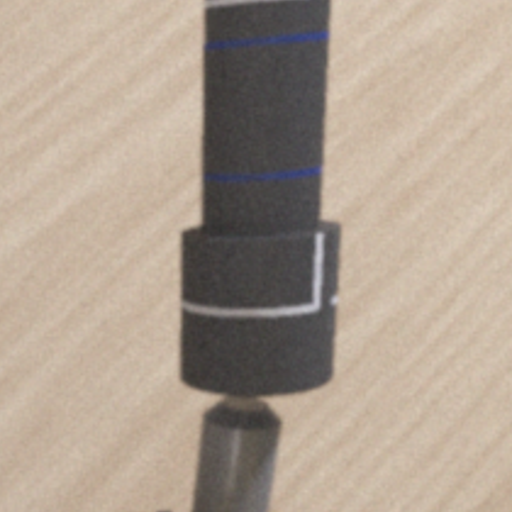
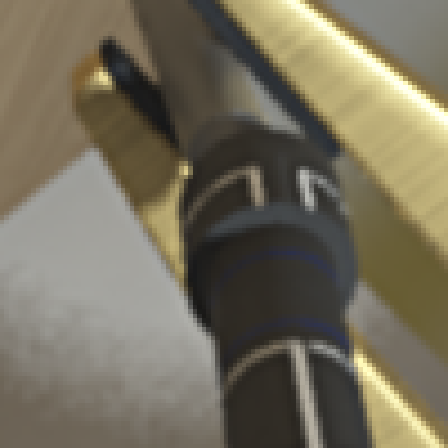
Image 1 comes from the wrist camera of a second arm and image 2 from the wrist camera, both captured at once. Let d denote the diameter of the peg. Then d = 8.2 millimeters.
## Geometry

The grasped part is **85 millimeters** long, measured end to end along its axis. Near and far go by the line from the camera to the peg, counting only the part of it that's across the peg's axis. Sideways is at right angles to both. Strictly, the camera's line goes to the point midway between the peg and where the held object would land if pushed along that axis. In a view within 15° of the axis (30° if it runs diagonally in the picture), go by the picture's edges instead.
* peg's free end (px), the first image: (244, 403)
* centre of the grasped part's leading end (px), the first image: (254, 378)
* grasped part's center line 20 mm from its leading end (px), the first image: (261, 174)
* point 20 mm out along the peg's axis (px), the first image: (270, 209)
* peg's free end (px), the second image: (233, 159)
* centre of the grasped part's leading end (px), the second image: (258, 202)
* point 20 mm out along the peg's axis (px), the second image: (273, 259)
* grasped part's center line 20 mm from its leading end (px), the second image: (276, 309)
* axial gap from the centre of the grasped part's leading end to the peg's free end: 3.7 mm
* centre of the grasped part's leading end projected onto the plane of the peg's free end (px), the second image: (251, 184)
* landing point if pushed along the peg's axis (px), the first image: (250, 412)
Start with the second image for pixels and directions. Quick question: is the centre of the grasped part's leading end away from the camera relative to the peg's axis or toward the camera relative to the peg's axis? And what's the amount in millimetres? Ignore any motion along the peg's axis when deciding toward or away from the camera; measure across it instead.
3.2 mm away
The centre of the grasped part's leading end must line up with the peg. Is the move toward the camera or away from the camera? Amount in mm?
3.2 mm toward
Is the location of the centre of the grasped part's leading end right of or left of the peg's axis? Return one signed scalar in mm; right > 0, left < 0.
0.6
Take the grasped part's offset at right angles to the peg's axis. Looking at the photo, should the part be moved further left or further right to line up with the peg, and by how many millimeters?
Further left, 0.6 mm
